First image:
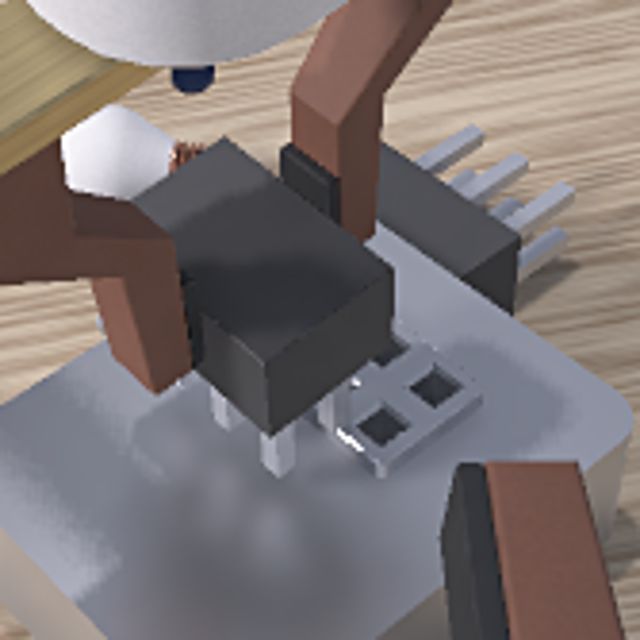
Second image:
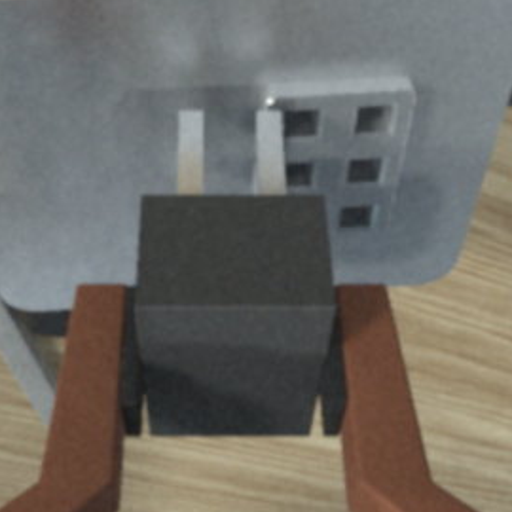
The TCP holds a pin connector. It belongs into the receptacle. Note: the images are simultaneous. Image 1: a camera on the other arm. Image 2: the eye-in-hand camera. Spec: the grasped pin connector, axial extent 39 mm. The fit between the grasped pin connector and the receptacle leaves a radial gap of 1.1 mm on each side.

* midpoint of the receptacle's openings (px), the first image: [357, 364]
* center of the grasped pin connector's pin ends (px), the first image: [257, 398]
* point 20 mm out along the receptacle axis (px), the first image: [358, 279]
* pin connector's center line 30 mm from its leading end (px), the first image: [247, 281]
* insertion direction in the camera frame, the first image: [0.07, 0.71, 0.71]
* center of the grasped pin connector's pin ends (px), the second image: [228, 169]
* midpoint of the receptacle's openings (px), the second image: [330, 175]
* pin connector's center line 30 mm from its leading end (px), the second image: [231, 324]
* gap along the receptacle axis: 1.6 mm
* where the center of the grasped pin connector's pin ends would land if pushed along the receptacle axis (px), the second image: [227, 162]
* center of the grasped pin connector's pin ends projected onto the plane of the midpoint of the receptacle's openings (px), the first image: [257, 404]

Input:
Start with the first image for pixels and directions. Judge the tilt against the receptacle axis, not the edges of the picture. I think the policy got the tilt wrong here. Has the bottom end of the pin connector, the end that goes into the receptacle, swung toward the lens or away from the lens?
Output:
away

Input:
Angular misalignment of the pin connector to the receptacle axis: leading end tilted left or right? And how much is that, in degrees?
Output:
right, 1°

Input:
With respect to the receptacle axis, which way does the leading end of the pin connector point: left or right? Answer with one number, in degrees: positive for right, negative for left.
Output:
1

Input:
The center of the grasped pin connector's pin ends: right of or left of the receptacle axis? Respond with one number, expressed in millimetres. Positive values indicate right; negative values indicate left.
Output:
-16.5

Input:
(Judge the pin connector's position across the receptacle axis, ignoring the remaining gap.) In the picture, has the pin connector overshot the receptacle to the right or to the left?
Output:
It has overshot to the left.

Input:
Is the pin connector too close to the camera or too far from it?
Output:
Too close

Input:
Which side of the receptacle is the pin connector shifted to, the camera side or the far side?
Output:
The camera side, 8.6 mm.
